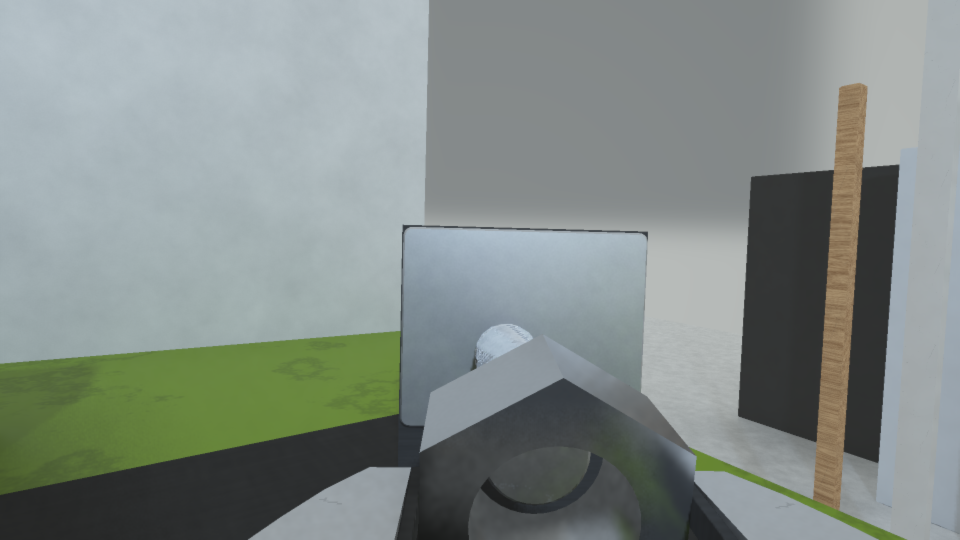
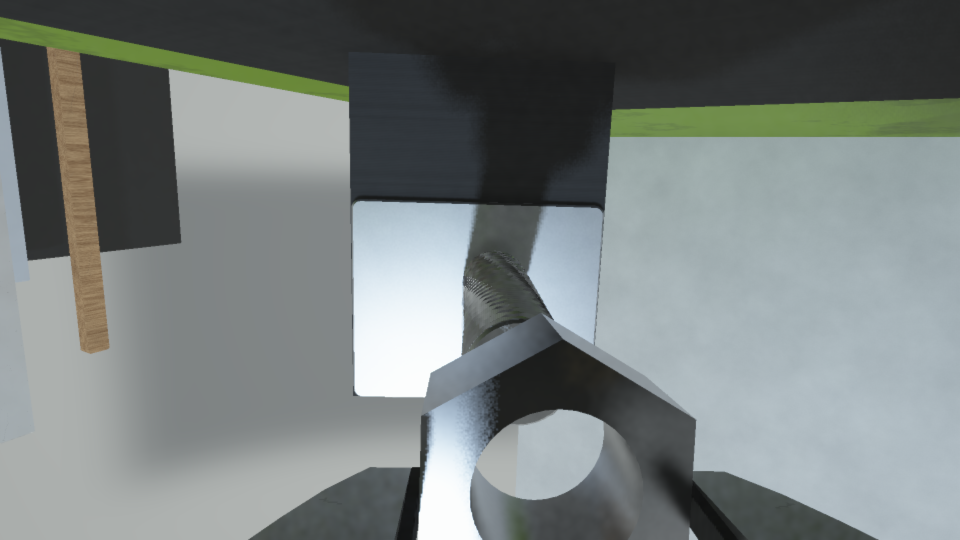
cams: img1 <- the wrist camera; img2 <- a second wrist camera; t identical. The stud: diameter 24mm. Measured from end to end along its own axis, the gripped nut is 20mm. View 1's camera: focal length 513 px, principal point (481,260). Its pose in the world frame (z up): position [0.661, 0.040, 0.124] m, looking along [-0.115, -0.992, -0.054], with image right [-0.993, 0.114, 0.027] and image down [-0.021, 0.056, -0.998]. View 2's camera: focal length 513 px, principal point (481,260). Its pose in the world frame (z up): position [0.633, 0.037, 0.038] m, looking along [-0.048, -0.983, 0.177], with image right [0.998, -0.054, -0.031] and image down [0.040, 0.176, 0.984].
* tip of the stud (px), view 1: (536,452)
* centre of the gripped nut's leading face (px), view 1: (536,451)
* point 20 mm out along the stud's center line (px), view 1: (551,503)
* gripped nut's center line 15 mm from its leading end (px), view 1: (549,503)
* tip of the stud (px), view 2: (519,374)
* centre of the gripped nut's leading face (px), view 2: (536,434)
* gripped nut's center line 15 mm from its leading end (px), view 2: (550,475)
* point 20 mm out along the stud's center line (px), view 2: (532,422)
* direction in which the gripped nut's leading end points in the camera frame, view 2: [-0.04, -0.08, 1.00]
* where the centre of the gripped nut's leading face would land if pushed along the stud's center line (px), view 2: (527,401)
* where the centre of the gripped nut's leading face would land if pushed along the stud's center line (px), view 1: (528,424)

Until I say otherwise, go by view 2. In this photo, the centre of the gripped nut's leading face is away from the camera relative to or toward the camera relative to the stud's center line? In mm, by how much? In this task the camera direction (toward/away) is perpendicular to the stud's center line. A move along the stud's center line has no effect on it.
away, 6.1 mm

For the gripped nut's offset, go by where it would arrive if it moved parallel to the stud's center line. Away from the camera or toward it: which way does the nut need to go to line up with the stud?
toward

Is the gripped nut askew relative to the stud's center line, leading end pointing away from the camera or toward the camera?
away

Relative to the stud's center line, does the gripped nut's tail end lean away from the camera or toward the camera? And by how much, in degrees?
toward, 6 degrees

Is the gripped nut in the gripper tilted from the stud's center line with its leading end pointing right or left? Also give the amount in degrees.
left, 1 degree
